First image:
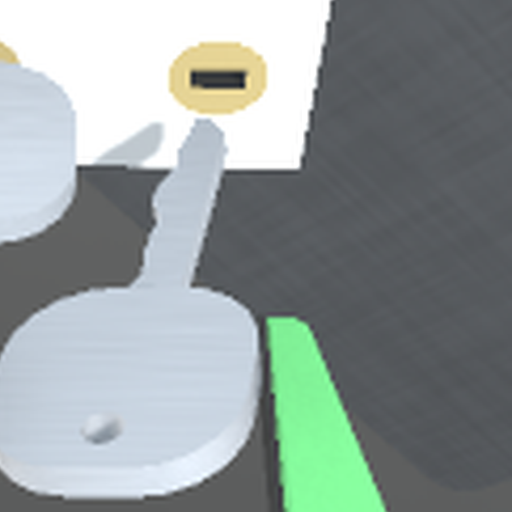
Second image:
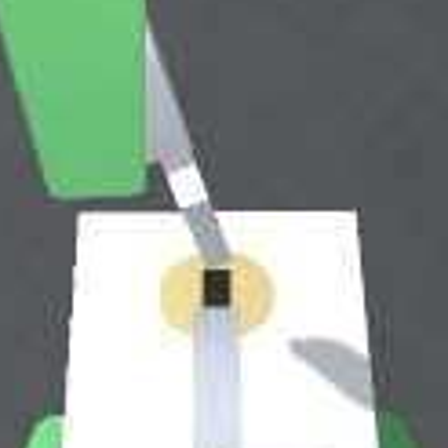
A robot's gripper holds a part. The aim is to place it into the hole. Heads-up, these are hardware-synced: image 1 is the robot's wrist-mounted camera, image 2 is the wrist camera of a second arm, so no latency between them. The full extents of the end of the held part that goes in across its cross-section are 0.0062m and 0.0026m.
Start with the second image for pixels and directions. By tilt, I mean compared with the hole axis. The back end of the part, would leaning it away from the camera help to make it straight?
Yes

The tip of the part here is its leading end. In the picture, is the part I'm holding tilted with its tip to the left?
No

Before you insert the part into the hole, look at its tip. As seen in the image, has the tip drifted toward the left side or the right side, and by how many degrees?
The right side, 10 degrees

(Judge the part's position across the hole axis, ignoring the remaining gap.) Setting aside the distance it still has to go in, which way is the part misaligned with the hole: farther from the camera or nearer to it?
Nearer

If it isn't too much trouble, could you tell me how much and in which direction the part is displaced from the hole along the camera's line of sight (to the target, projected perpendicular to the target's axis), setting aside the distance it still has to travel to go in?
2.0 mm toward the camera

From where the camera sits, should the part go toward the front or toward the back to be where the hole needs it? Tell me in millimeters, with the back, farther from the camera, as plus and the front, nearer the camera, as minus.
+2.0 mm

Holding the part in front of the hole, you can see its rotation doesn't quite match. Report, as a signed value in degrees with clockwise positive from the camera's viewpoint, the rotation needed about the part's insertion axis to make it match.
+15 degrees

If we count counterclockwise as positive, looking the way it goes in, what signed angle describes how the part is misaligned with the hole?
15°

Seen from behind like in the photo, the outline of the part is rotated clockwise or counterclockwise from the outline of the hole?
counterclockwise

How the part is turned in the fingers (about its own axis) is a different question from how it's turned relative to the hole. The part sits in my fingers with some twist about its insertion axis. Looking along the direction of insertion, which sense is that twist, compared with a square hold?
Counterclockwise

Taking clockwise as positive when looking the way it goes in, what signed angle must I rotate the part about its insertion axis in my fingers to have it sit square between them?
11°

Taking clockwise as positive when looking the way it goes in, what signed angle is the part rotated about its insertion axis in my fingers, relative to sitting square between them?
-11°
